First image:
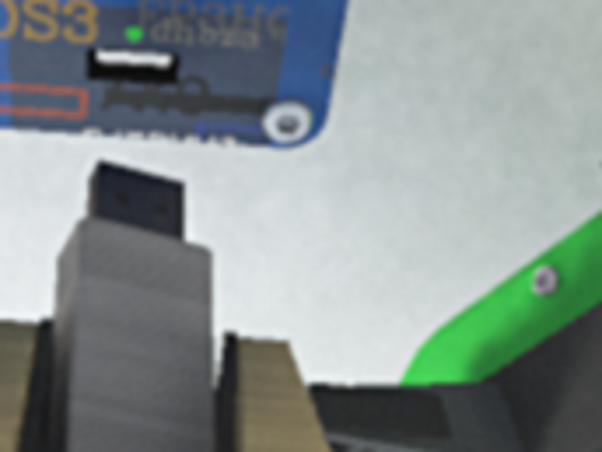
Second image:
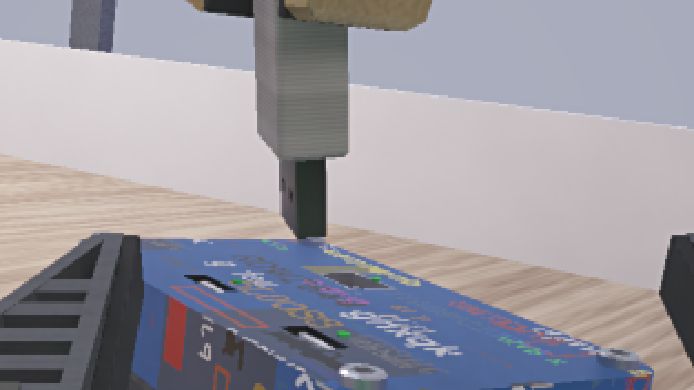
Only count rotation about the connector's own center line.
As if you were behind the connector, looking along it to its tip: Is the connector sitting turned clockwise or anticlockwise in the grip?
Clockwise
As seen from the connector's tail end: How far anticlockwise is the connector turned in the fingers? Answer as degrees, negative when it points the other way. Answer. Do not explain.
-19
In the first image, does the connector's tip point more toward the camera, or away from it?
Away
